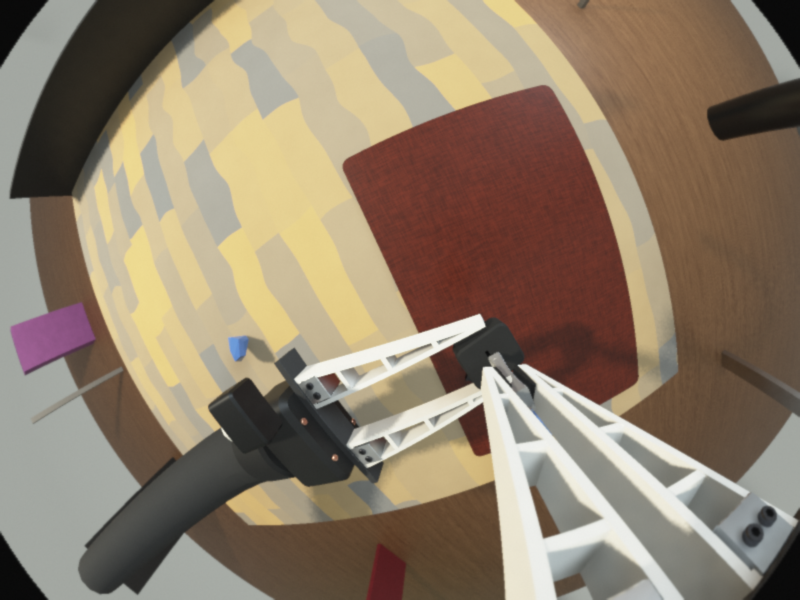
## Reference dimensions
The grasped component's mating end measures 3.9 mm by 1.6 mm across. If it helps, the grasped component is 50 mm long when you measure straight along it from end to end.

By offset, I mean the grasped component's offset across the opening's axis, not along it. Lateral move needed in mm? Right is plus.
-1.4 mm
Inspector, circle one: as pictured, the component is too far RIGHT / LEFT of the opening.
Right
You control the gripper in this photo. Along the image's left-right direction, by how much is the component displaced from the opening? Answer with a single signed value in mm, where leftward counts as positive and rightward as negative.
-1.4 mm
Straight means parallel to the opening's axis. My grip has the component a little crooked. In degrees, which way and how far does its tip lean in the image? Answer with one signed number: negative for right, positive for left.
-2°
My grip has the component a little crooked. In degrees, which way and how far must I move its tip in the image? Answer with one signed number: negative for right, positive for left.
2°
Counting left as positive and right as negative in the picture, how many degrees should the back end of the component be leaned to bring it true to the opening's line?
-2°
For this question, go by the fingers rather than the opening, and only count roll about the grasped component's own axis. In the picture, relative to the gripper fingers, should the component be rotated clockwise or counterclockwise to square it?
It should be rotated clockwise.
